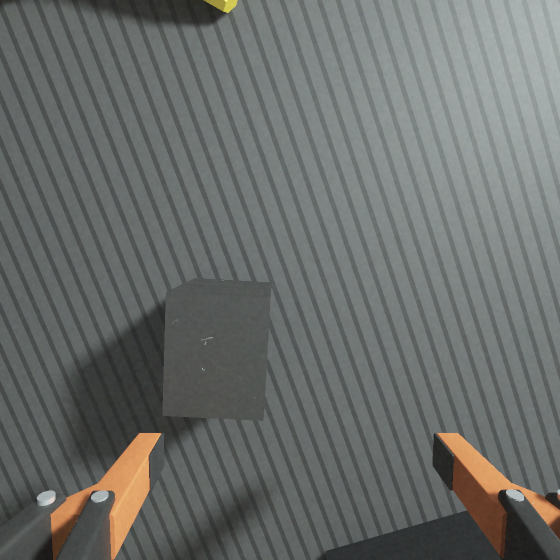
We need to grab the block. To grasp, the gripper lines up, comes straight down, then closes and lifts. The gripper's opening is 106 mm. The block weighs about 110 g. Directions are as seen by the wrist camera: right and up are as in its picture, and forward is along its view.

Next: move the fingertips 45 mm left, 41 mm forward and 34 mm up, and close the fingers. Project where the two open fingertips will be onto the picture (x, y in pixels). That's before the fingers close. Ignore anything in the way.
(98, 344) and (311, 344)

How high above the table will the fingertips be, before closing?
22 mm

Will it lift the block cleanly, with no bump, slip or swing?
Yes.

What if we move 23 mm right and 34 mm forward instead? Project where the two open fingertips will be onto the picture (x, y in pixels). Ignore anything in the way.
(233, 419) and (453, 419)
